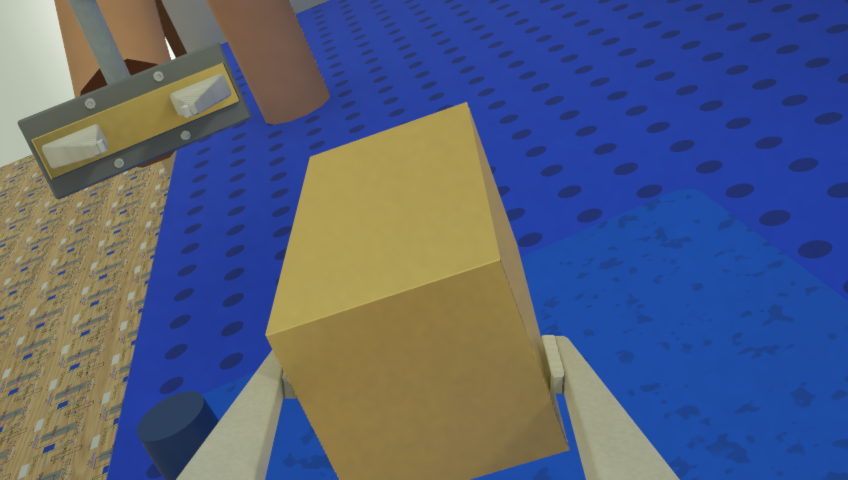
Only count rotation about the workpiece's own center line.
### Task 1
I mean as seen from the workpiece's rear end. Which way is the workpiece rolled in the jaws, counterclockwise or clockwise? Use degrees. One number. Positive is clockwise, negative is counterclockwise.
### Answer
-19
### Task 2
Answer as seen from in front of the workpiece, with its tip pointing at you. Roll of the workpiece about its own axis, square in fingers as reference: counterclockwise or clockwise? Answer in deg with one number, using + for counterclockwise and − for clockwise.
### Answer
-19
